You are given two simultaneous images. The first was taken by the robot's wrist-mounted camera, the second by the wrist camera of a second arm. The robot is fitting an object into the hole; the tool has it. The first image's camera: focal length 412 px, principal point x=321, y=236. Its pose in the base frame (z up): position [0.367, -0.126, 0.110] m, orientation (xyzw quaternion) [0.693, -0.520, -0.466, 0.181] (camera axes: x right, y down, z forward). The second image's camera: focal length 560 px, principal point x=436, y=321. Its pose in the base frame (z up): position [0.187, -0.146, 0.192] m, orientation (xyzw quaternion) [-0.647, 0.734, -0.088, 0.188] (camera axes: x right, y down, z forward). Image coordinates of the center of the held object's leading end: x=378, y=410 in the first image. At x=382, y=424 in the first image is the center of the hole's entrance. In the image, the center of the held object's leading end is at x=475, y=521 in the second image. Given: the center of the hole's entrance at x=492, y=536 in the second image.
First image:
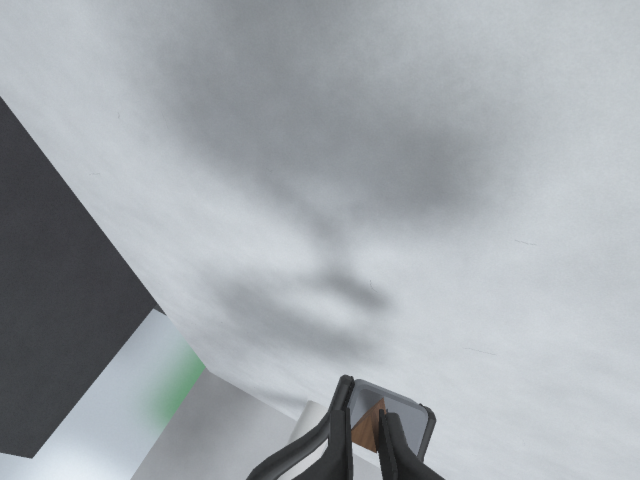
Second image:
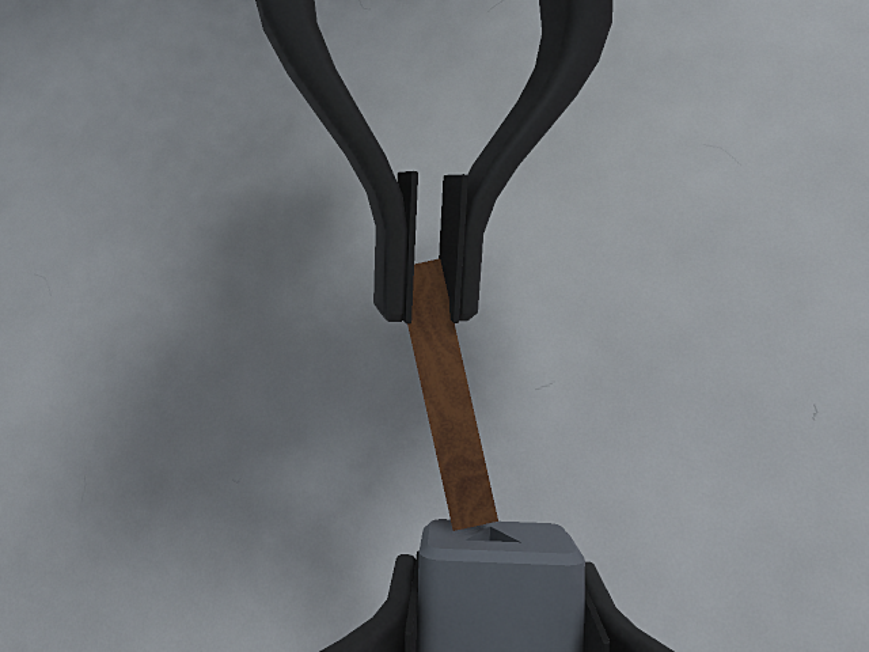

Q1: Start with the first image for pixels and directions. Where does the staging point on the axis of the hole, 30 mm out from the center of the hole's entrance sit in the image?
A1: x=398, y=445
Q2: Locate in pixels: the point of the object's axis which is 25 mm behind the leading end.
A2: x=373, y=419
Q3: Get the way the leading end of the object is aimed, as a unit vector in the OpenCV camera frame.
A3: [0.21, 0.28, 0.94]
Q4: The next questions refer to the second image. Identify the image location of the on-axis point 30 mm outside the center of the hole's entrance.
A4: x=495, y=385
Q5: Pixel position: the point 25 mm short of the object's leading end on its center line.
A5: x=449, y=403
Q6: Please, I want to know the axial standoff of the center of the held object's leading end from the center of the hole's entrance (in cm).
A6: 0.14
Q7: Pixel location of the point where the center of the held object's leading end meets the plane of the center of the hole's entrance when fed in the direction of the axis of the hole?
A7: x=475, y=528
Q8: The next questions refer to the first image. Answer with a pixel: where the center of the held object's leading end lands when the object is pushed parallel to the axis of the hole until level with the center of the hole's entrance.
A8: x=378, y=410
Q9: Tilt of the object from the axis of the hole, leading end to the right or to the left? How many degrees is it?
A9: 13.6° right
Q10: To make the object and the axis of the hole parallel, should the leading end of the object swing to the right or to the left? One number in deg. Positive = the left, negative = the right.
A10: 13.6
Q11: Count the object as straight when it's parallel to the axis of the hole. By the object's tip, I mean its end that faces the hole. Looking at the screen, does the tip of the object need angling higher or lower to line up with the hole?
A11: Higher
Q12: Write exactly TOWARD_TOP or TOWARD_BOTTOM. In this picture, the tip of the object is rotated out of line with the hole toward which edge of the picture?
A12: TOWARD_BOTTOM
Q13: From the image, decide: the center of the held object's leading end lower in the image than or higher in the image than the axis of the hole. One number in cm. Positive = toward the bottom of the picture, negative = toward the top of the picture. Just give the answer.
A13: -0.53
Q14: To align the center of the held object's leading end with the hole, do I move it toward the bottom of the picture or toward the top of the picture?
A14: down
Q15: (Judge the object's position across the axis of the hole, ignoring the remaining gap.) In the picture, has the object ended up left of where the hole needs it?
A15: Yes
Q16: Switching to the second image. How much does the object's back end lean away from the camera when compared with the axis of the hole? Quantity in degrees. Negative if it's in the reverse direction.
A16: -2.2
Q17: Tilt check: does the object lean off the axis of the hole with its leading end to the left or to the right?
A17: right
